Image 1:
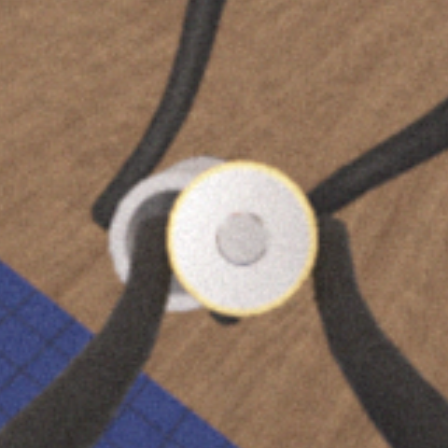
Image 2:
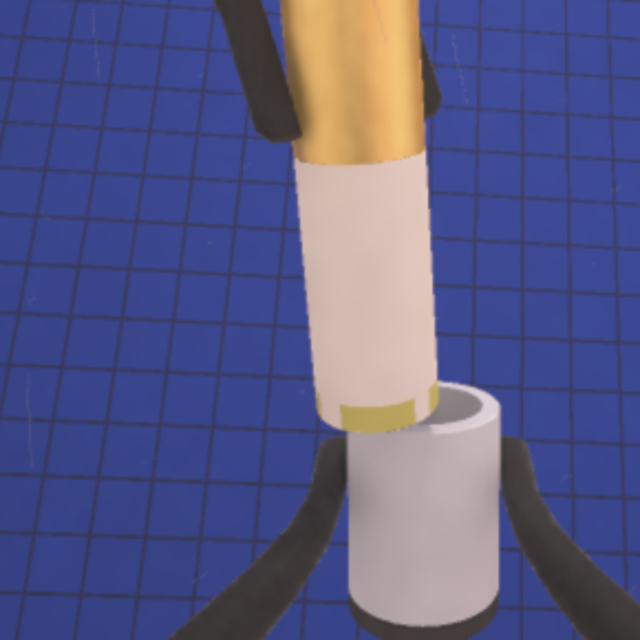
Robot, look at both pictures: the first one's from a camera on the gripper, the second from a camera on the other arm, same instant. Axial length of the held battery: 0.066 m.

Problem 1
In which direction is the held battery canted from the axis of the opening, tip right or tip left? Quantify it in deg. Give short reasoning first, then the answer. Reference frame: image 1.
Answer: Tip at x=242, y=212
50 mm back along its center line: x=242, y=230
If it were straight, that would be at x=190, y=267
The difference has a component of 50.5 px right
At about 7.26 px/mm, that's 50.5 / 7.26 = 7.0 mm
Its tail end leans asin(7.0 / 50) = 8° that way, so its tip points left
Answer: 8° left
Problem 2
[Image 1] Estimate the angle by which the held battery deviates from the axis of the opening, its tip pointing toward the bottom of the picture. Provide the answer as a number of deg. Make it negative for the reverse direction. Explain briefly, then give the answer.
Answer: Tip at x=242, y=212
50 mm back along its center line: x=242, y=230
If it were straight, that would be at x=190, y=267
The difference has a component of 37.7 px toward the top of the picture
At about 7.54 px/mm, that's 37.7 / 7.54 = 5.0 mm
Its tail end leans asin(5.0 / 50) = 6° that way, so its tip points toward the bottom of the picture
Answer: 6
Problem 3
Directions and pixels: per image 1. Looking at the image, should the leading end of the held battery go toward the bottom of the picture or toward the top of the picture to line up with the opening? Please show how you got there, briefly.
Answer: Tip at x=242, y=212, opening at x=175, y=241
Gap along the axis ≈ 4.5 mm
Pushed straight in, it lands at x=245, y=208
Its miss has a component of 34.6 px toward the top of the picture
Scale that way ≈ 5.45 px/mm
Offset = 34.6 / 5.45 = 6.3 mm
Answer: Down
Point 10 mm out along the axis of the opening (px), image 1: x=164, y=251
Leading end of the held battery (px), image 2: x=378, y=403
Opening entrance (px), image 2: x=423, y=403
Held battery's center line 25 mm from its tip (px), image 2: x=366, y=246
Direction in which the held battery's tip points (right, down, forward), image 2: [0.05, 0.97, 0.25]
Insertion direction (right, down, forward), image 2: [0.00, 1.00, 0.08]
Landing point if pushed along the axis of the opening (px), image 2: x=378, y=432
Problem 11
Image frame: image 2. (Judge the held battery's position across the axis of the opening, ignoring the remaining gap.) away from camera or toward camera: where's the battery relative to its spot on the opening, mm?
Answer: toward camera, 12.9 mm
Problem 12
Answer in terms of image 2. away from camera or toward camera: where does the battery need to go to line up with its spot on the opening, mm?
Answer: away from camera, 12.9 mm
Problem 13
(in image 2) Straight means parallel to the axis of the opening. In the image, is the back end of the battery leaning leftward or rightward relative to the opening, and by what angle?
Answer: Leftward, 3°
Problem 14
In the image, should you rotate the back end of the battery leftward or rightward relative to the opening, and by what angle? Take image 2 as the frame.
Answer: Rightward, 3°
